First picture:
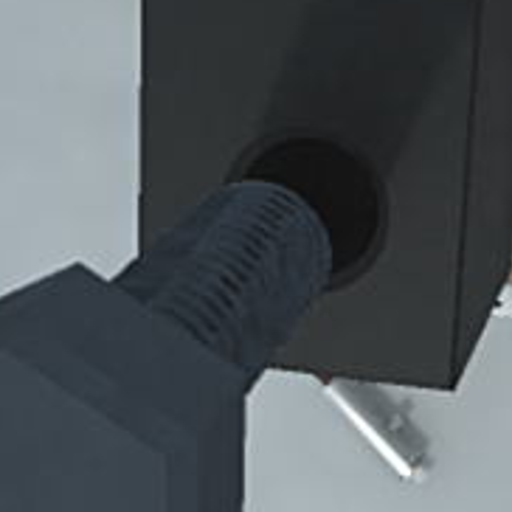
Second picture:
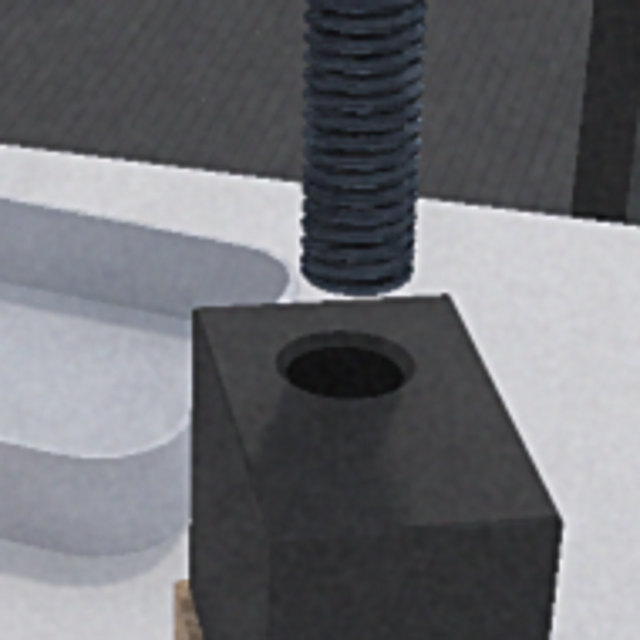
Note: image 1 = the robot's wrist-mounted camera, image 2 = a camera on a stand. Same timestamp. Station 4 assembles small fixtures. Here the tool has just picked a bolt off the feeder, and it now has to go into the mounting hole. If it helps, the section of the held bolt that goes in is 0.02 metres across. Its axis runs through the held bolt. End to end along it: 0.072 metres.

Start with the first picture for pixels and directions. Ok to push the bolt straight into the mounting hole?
Not yet. Tilt the bolt's tail end 2° up in the image, pivoting on its leading end. Move the bolt 1.5 mm right and 1.2 mm up in the image. Then push it straight in.
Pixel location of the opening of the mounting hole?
[304, 211]
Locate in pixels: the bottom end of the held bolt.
[259, 251]
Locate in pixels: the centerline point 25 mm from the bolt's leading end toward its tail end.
[195, 320]
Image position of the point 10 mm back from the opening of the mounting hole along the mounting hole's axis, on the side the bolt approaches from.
[284, 230]
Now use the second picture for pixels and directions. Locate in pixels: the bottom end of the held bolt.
[356, 273]
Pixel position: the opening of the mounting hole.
[345, 364]
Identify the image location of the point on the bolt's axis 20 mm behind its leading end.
[360, 160]
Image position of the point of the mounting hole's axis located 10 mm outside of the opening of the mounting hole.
[348, 311]
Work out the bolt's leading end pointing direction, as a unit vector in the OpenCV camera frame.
[-0.01, 0.81, 0.59]
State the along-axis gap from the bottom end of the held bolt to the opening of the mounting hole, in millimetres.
16.4
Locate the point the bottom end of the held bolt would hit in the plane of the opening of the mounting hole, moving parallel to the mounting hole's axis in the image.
[351, 360]
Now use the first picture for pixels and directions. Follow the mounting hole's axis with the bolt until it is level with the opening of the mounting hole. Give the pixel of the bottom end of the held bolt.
[294, 219]
